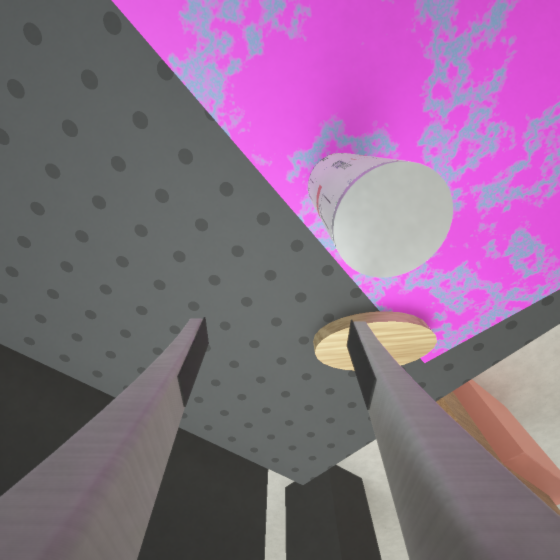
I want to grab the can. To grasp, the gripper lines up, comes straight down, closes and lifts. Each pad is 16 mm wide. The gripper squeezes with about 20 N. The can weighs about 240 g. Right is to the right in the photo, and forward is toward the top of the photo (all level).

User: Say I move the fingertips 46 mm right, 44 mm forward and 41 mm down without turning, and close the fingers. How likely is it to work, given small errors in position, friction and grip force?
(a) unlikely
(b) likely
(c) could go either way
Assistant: b
